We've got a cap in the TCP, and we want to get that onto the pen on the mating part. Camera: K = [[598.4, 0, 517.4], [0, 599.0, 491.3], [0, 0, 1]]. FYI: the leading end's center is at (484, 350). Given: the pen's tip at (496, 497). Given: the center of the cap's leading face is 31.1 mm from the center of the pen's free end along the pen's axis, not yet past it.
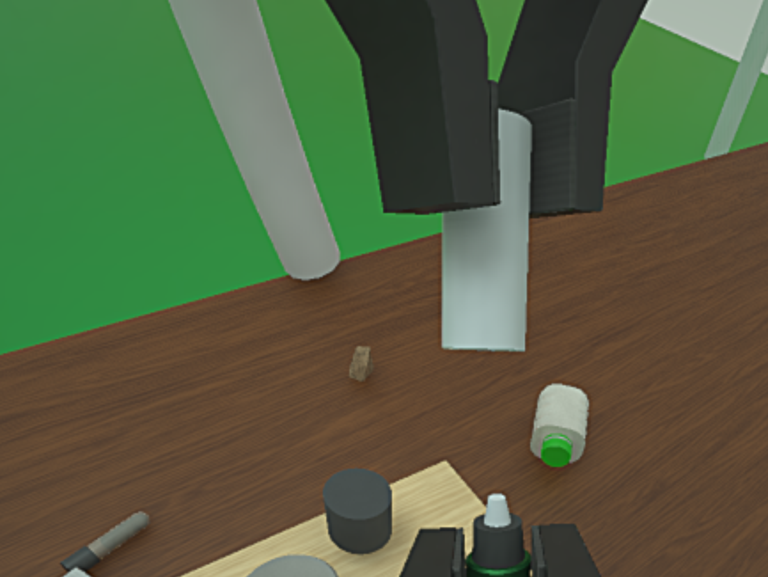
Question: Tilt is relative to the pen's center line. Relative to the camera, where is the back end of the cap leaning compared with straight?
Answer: Away from the camera
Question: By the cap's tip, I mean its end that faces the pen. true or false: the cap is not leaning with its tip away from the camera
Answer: true
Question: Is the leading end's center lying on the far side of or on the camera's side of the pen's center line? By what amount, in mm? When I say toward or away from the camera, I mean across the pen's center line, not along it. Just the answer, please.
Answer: 5 mm to the far side
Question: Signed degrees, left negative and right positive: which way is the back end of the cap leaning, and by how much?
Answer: +2.9°
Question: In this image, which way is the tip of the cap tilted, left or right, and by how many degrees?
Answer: Left, 2.9 degrees
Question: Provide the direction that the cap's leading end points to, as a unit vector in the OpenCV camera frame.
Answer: [-0.03, 0.97, 0.22]
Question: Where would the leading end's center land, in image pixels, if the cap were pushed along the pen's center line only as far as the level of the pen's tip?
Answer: (489, 490)
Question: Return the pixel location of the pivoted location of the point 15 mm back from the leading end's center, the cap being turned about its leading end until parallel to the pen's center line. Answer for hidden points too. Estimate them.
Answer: (481, 273)
